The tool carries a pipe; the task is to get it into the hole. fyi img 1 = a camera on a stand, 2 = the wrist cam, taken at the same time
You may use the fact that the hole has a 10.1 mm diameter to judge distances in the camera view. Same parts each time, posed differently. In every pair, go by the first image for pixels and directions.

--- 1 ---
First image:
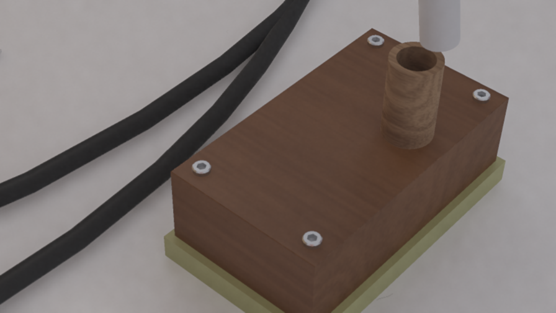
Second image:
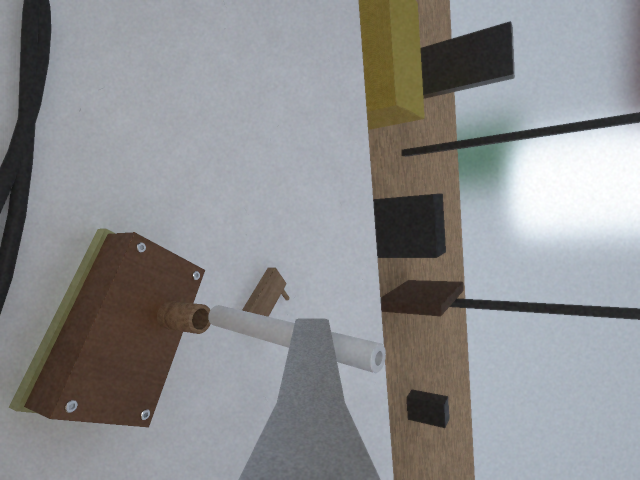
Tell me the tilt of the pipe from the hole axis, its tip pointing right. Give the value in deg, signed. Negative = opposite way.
7
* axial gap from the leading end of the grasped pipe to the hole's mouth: 6.1 mm

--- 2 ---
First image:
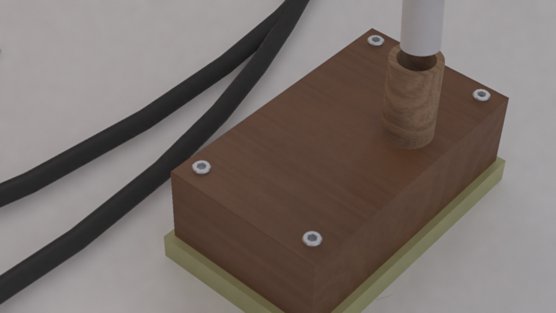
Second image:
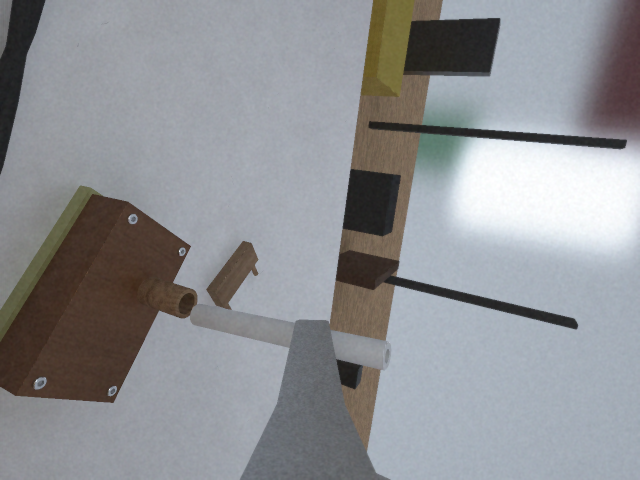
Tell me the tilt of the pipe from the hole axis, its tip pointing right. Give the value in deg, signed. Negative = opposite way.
3
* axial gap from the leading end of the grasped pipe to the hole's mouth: 6.7 mm

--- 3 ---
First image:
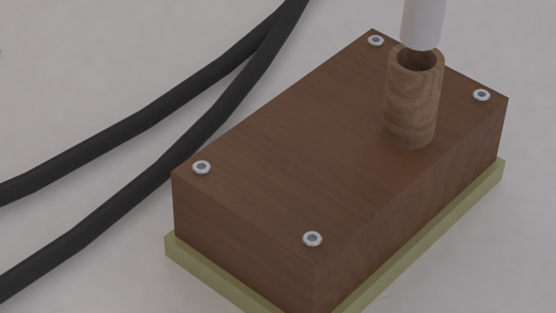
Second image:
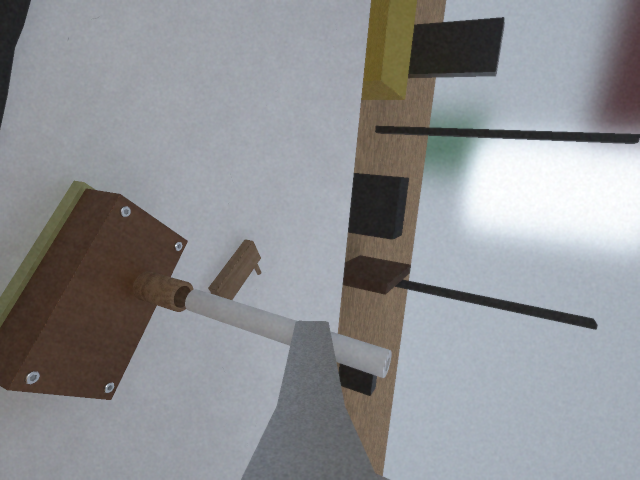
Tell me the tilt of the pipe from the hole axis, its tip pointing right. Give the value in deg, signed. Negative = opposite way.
-1
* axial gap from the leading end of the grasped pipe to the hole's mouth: 6.5 mm

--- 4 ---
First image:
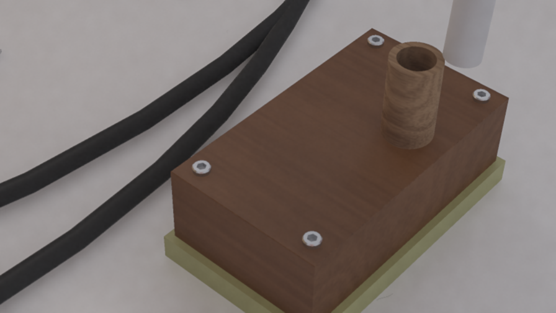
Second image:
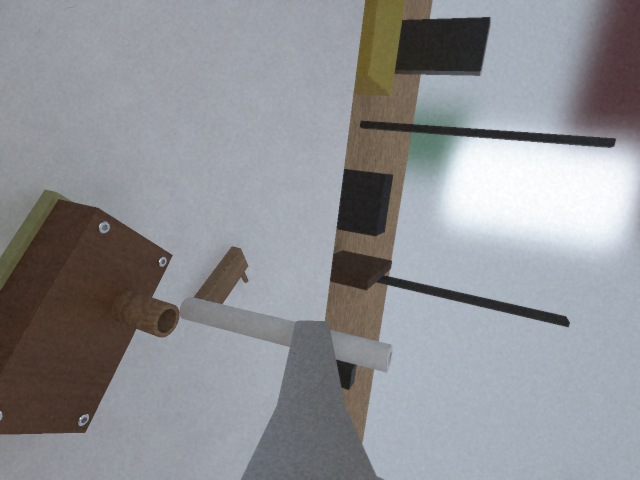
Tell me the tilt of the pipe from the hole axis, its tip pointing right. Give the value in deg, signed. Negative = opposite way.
-2
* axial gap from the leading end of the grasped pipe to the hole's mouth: 0.4 mm

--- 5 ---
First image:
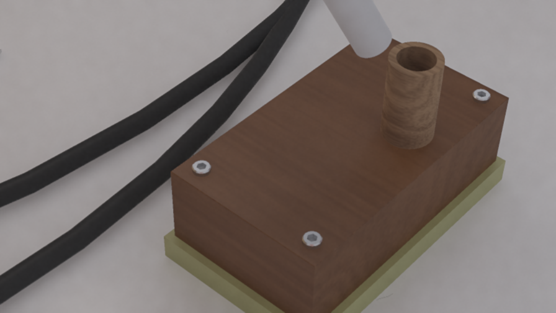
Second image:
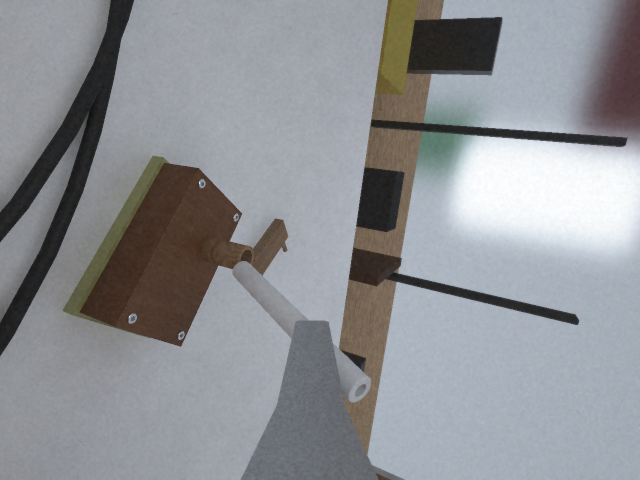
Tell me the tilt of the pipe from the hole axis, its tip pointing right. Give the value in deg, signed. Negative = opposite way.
27
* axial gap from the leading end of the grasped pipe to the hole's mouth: 5.5 mm

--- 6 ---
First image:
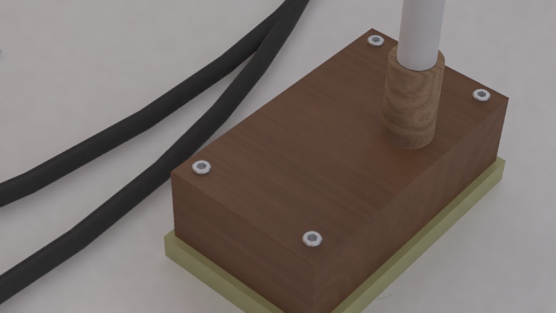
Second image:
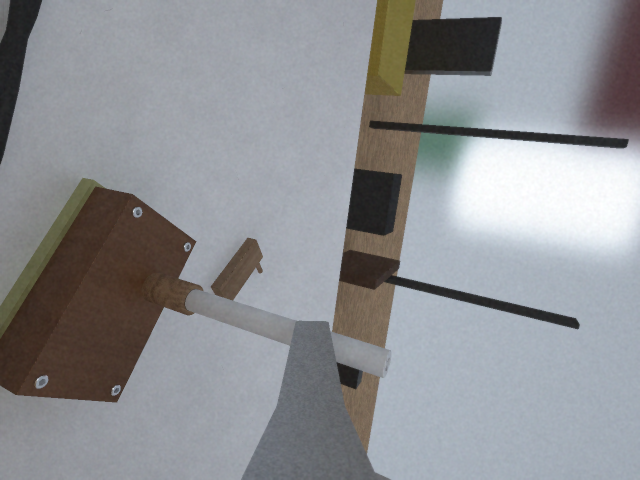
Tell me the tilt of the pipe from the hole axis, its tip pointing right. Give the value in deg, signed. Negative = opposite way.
0
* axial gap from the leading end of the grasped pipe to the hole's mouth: 0.2 mm
